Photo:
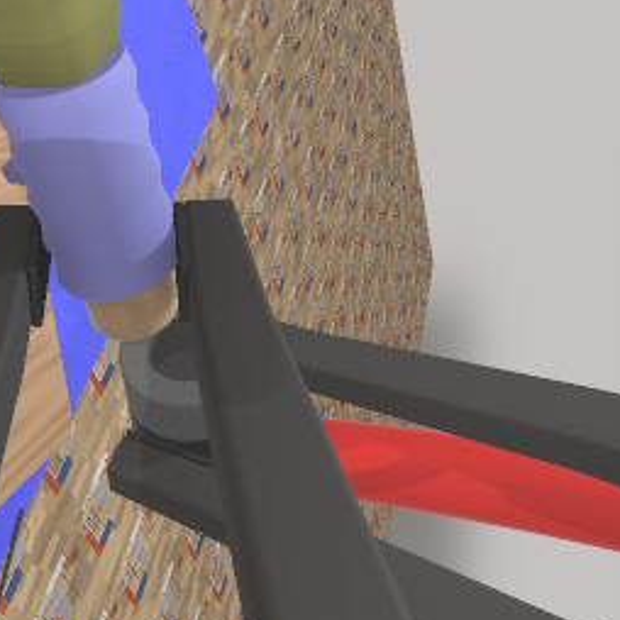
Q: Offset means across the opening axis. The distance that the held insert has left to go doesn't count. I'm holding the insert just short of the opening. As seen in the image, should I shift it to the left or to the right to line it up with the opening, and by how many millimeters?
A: To the right, 8.1 mm

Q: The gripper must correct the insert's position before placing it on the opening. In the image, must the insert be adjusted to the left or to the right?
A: To the right

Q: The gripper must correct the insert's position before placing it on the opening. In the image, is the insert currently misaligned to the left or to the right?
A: To the left

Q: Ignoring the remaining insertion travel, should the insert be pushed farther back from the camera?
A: Yes.

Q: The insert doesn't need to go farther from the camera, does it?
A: Yes, it does.

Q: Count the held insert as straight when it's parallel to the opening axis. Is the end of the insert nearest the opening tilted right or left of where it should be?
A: right

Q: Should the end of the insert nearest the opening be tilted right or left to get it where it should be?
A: left

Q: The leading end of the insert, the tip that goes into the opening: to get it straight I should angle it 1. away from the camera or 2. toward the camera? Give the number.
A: 1

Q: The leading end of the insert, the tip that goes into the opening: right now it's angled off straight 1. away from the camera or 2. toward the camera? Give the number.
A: 2

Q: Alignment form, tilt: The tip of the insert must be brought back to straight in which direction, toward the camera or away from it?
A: The tip must be brought back 9° away from the camera.
